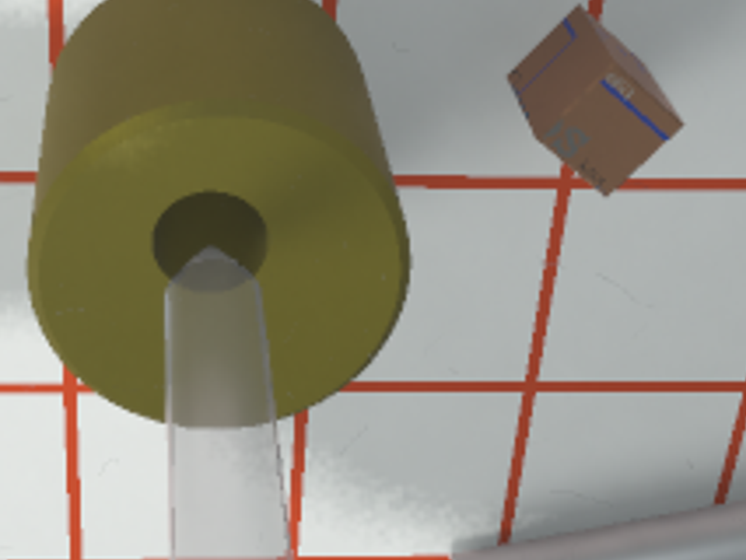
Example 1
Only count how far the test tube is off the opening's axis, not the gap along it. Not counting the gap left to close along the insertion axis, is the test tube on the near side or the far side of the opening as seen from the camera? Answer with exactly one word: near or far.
far

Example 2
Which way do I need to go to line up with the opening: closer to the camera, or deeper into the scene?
Closer to the camera.

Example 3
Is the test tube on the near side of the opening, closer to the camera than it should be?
No
